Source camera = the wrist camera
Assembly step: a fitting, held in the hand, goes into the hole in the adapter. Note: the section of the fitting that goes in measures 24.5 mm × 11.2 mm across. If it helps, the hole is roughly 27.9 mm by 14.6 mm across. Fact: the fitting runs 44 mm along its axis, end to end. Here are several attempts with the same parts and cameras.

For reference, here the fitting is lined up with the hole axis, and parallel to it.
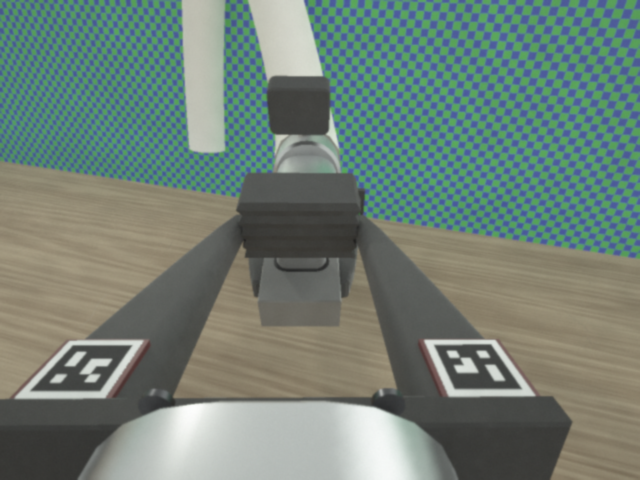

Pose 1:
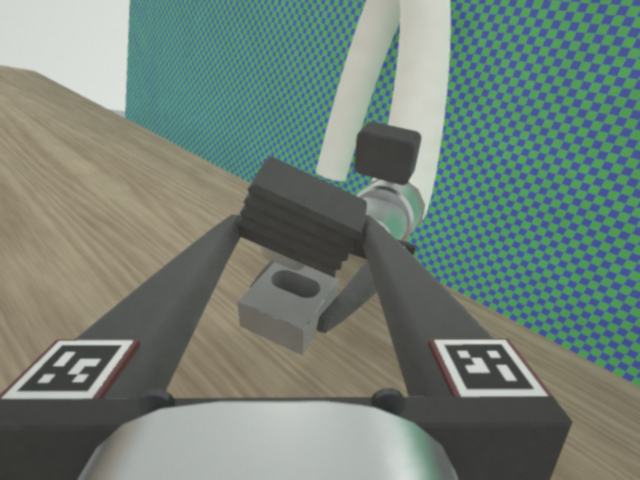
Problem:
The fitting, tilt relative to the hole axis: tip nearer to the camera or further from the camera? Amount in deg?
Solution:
10° further

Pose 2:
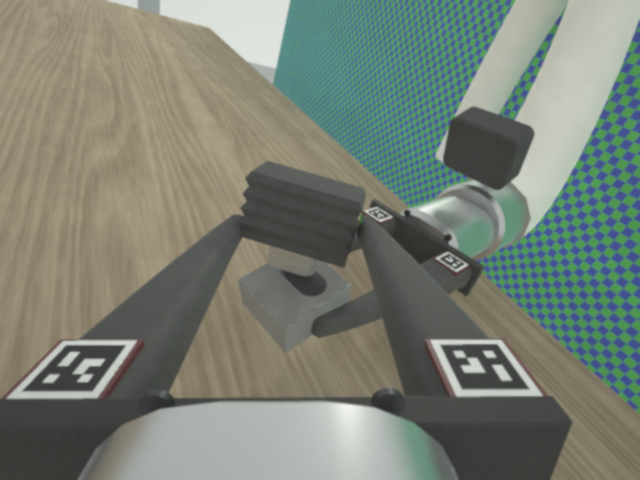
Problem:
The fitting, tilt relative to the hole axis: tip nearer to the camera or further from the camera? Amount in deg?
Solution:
15° nearer

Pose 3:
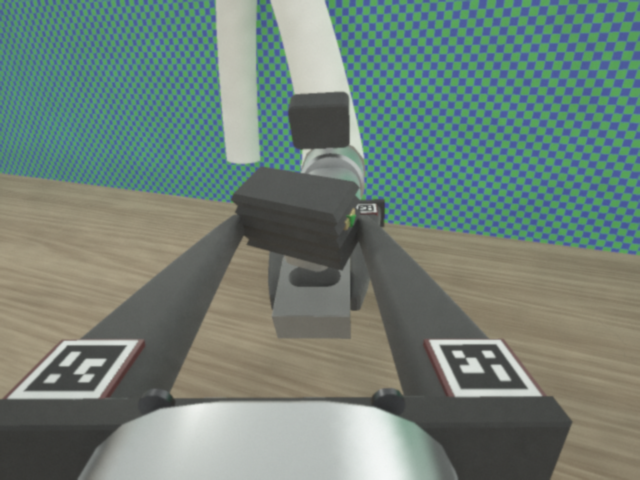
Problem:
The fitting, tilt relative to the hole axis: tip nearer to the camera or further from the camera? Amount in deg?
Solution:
0°

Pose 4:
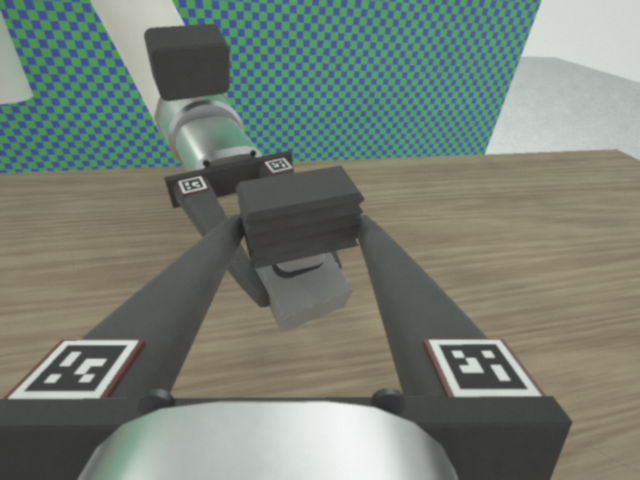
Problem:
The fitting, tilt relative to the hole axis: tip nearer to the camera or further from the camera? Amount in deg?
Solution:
11° nearer

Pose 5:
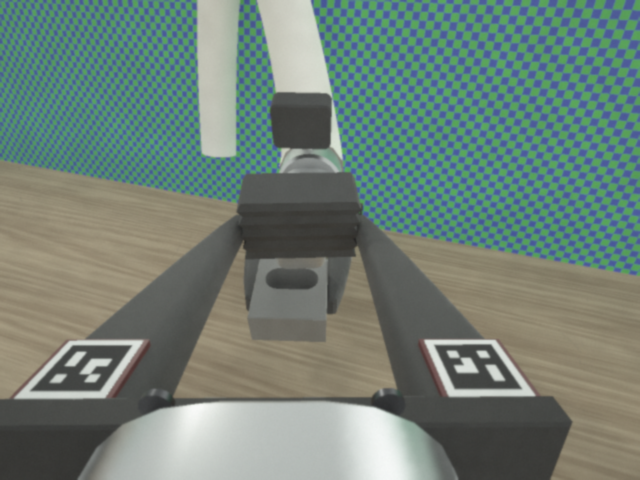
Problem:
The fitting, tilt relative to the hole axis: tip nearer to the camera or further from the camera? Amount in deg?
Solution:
0°

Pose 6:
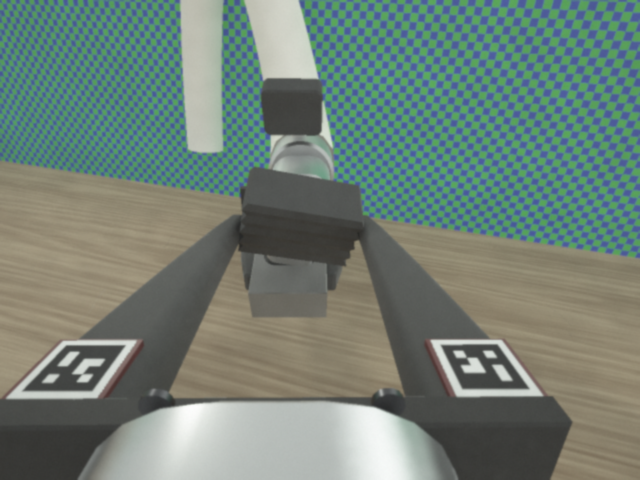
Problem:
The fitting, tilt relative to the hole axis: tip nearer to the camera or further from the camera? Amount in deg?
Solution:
9° further
